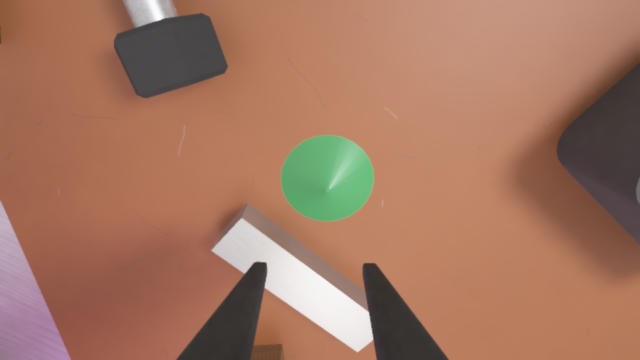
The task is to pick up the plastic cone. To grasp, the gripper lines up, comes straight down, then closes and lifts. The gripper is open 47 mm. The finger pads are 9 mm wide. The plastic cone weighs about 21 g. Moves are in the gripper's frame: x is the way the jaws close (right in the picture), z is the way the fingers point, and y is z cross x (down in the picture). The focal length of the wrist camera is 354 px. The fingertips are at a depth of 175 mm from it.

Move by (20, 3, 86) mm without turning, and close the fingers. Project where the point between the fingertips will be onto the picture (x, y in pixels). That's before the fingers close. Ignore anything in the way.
(343, 199)

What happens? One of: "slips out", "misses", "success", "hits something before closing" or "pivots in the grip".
hits something before closing

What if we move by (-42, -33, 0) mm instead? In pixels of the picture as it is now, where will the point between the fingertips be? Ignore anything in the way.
(224, 206)

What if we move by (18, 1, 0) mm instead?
(351, 270)
